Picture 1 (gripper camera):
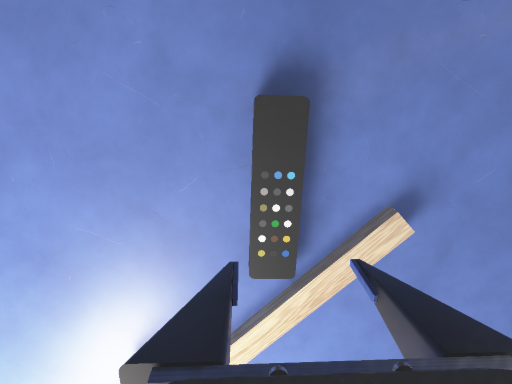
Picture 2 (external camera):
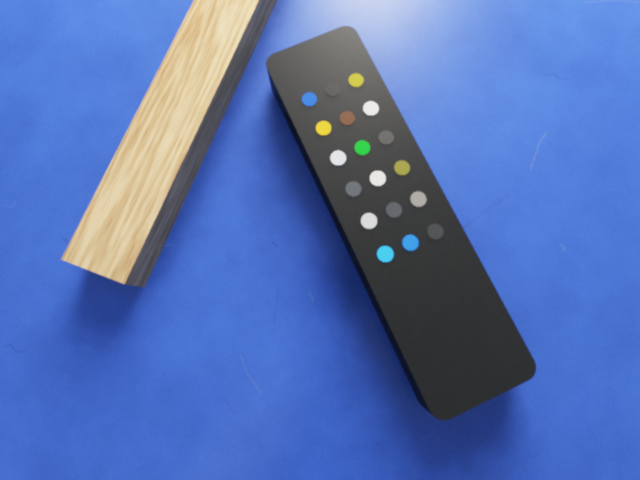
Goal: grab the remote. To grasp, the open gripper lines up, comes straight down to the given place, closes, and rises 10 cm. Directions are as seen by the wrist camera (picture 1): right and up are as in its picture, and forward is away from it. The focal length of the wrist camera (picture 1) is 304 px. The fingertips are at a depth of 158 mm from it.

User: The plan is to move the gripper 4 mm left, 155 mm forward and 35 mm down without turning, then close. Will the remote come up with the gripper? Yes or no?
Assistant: Yes

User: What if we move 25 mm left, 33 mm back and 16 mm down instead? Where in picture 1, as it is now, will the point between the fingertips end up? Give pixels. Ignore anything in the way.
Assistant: (242, 321)

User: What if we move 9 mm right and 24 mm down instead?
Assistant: (311, 308)
